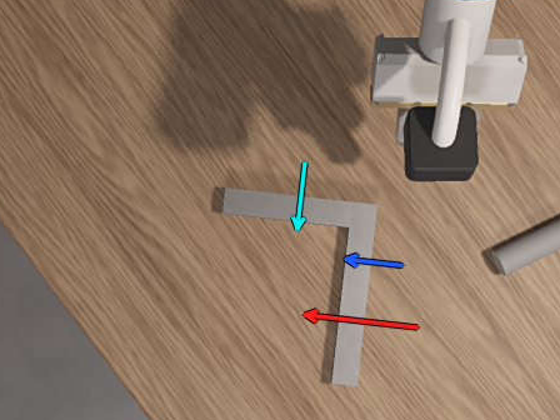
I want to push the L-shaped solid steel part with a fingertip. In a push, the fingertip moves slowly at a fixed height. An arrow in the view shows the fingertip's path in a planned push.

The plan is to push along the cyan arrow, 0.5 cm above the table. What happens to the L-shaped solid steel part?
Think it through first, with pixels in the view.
The push goes from [304, 163] to [297, 228].
In the view, it goes mostly down.
The center of mass is at [326, 258].
The push's line passes left of the center of mass.
Pushing down, left of the center of mass, turns it counterclockwise.
Answer: It slides, and turns counterclockwise by about 10° (seen from above).
